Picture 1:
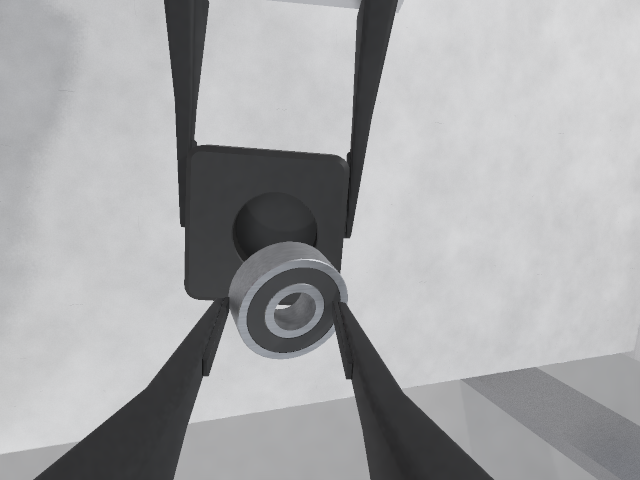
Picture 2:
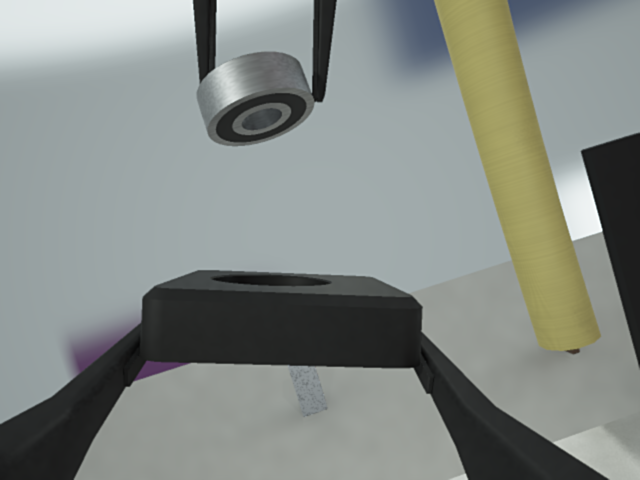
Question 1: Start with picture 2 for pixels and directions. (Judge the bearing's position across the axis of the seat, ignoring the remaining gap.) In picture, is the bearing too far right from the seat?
No

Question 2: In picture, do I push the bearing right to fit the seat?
Yes

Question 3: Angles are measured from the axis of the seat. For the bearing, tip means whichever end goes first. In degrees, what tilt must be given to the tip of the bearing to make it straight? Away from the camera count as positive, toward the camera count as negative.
+13°

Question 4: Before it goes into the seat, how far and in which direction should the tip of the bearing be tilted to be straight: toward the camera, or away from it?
13° away from the camera

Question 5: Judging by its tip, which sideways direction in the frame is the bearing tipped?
Right

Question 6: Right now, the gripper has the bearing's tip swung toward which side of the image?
Right

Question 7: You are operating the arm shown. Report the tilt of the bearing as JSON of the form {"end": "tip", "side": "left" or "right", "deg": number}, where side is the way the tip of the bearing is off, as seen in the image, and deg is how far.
{"end": "tip", "side": "right", "deg": 20}

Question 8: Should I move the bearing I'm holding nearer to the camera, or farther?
I should move it nearer.

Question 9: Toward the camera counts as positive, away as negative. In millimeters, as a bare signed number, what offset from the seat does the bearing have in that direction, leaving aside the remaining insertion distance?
-8
